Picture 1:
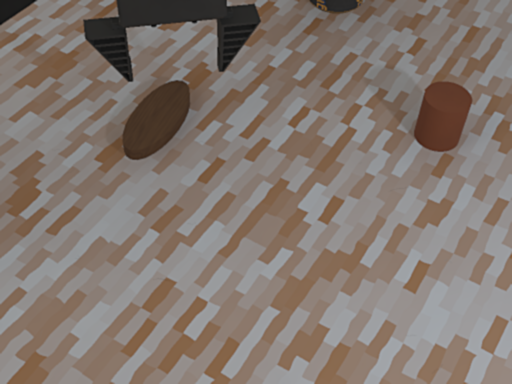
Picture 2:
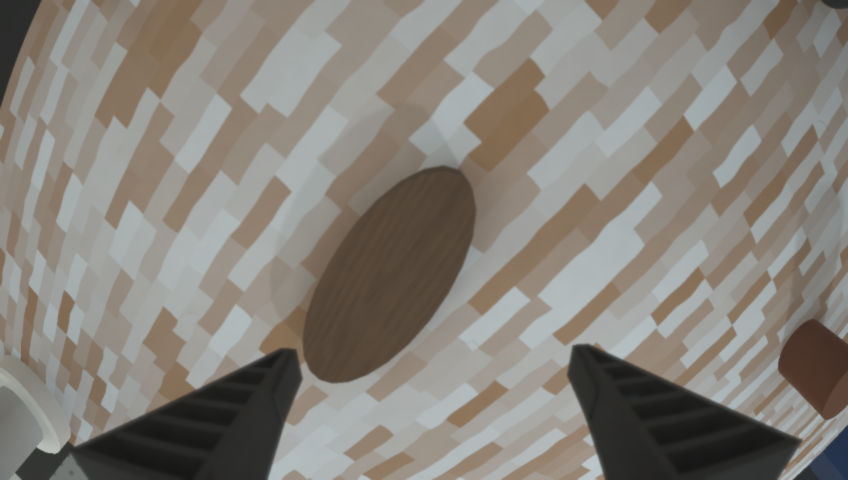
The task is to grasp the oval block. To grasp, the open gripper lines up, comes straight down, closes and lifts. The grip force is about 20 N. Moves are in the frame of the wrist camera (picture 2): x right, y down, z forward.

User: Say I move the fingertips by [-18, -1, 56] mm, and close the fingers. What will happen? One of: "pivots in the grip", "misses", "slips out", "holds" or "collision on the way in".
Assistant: holds

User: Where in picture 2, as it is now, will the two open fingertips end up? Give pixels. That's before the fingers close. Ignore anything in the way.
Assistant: [297, 320] and [480, 320]

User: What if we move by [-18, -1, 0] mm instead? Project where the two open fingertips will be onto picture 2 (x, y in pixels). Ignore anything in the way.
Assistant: [244, 356] and [509, 359]

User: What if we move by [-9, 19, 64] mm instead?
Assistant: [324, 362] and [497, 361]

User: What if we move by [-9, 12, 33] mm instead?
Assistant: [303, 368] and [512, 368]

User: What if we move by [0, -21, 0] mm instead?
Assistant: [297, 291] and [574, 286]

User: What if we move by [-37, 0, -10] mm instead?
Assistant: [173, 361] and [440, 376]

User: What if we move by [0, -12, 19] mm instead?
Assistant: [315, 310] and [551, 307]

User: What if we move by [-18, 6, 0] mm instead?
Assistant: [245, 378] and [507, 383]

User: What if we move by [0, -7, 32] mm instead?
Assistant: [324, 318] and [540, 315]
